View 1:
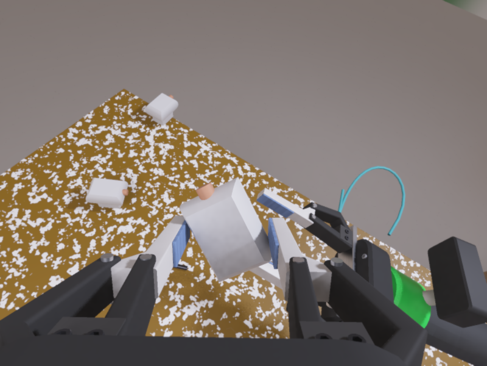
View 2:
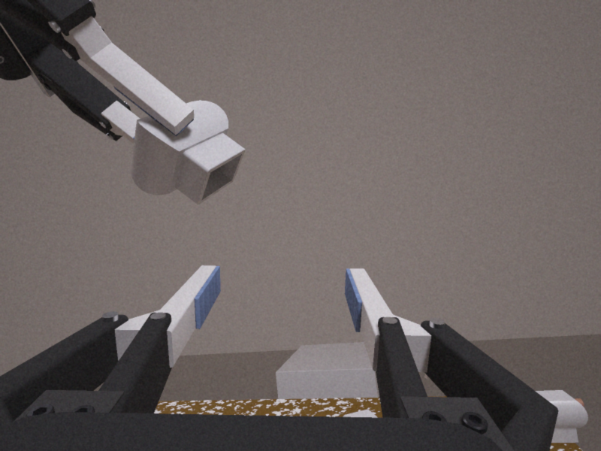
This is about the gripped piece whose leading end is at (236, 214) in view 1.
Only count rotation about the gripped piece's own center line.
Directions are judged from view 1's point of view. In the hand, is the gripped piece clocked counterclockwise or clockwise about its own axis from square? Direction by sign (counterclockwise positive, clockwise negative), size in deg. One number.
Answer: 28
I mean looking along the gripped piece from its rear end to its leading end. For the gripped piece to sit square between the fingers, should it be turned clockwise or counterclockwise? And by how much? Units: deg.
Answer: clockwise, 28 degrees
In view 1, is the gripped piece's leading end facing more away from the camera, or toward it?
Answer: away
